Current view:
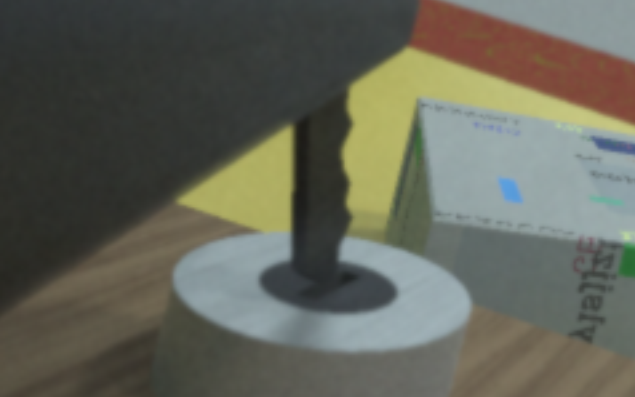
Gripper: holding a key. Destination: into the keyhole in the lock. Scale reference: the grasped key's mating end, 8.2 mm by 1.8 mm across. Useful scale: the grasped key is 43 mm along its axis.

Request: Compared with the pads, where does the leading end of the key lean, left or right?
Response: right
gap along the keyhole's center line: 2 mm
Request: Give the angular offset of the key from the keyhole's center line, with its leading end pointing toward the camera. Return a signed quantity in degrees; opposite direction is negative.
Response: -13
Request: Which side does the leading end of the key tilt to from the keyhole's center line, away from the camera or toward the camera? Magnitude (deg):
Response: 13° away
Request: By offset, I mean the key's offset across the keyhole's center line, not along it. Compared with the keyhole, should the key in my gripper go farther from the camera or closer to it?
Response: It should go farther from the camera.
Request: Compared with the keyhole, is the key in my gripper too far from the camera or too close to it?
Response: It's too close to the camera.
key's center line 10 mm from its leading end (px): [325, 191]
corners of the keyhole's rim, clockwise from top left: [295, 293], [343, 270], [362, 277], [315, 300]
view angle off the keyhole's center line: 67°
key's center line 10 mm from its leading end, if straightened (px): [345, 184]
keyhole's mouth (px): [330, 285]
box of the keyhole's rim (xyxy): [295, 270, 362, 300]
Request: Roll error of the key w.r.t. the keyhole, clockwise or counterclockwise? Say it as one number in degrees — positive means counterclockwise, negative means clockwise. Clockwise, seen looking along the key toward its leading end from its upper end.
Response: 0
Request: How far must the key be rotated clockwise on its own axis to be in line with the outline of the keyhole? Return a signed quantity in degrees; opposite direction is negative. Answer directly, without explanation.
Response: 0
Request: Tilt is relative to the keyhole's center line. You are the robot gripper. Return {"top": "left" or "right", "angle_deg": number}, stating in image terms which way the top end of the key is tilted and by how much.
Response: {"top": "left", "angle_deg": 10}
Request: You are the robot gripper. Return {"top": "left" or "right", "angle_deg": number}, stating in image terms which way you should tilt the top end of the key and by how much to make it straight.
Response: {"top": "right", "angle_deg": 10}
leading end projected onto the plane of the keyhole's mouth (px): [319, 292]
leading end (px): [323, 275]
